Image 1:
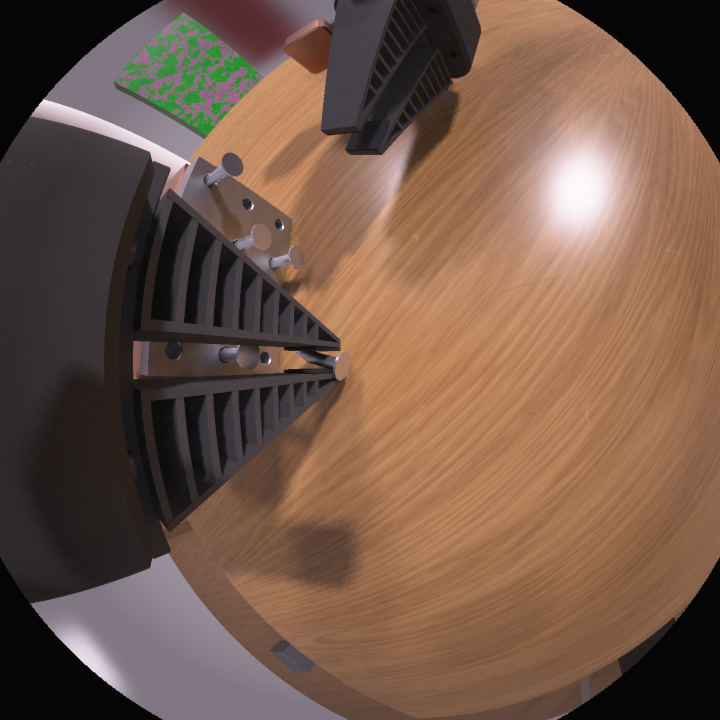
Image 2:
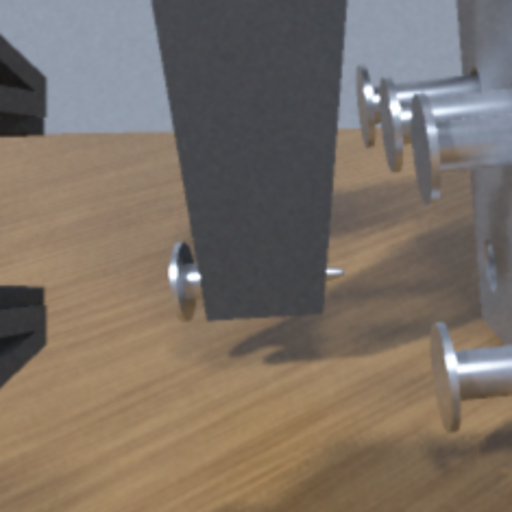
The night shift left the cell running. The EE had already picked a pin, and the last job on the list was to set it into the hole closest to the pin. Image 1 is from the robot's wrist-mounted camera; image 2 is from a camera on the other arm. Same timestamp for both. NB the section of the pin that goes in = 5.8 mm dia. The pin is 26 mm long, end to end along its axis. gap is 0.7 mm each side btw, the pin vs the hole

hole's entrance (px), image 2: [490, 265]
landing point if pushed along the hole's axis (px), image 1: [263, 353]

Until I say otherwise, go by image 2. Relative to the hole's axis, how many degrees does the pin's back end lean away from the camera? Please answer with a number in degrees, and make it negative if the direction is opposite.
13

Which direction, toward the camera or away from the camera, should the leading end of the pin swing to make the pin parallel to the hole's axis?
away
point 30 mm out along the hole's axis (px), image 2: [298, 286]

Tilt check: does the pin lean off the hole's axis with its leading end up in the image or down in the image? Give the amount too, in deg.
down, 3 degrees

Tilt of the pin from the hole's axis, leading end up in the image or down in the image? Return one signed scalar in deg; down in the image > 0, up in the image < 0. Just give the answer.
3
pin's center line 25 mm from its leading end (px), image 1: [340, 365]

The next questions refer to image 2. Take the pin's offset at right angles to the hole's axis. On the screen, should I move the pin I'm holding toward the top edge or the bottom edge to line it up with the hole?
bottom
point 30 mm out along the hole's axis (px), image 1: [310, 358]
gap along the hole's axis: 22.9 mm
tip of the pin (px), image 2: [343, 273]

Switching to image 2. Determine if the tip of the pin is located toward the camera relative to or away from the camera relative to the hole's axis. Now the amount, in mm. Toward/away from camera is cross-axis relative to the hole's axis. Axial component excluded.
toward, 2.7 mm

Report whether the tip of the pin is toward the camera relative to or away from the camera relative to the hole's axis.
toward
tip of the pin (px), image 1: [296, 352]
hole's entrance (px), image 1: [265, 358]
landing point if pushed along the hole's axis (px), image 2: [492, 256]

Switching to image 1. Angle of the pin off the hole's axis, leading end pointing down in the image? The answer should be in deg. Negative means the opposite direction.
-13
